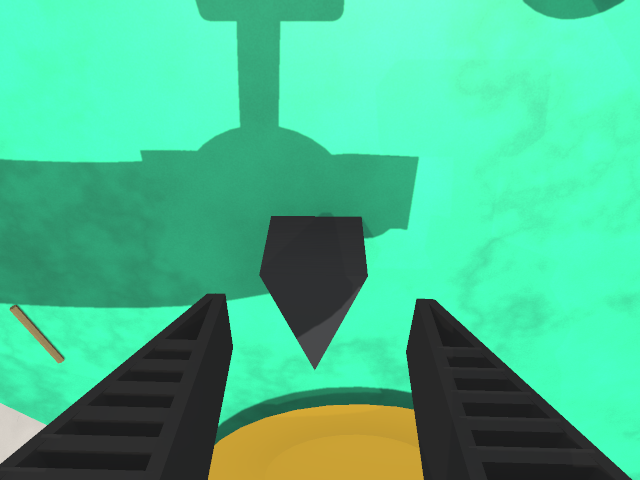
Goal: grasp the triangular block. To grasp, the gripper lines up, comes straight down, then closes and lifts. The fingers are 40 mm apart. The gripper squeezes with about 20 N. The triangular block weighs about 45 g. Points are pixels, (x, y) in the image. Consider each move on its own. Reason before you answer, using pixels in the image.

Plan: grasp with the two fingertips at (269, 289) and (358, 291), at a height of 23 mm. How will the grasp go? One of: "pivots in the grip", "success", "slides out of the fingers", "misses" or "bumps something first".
Way in: clear.
The fingers overlap it by 19 mm from their tips.
Width at the pads: 30 mm
Once gripped, the pads press on it about 20° from head-on.
Weight: about 45 g
Center of mass: (315, 277), 6 mm horizontally from the middle of where it's gripped
The pads can hold that.
Answer: success

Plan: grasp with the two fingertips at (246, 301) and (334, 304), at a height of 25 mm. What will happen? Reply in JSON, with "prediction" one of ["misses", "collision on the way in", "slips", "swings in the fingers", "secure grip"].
Way in: a finger hits the triangular block at (341, 317).
Answer: {"prediction": "collision on the way in"}

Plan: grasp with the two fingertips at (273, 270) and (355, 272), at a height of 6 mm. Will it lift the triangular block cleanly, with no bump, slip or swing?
Way in: clear.
The fingers overlap it by 36 mm from their tips.
Width at the pads: 30 mm
Once gripped, the pads press on it about 20° from head-on.
Weight: about 45 g
Center of mass: (315, 277), 9 mm horizontally from the middle of where it's gripped
The pads can hold that.
Answer: Yes.

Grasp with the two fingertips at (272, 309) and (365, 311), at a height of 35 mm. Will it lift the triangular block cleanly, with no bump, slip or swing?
Way in: clear.
The fingers overlap it by 8 mm from their tips.
Width at the pads: 28 mm
Once gripped, the pads press on it about 20° from head-on.
Weight: about 45 g
Center of mass: (315, 277), 7 mm horizontally from the middle of where it's gripped
The pads can hold that.
Answer: Yes

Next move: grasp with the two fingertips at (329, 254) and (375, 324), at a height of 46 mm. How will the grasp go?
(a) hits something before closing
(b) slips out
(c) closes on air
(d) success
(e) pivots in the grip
Way in: clear.
Between the pads: nothing. They close 3 mm short of it.
Answer: c
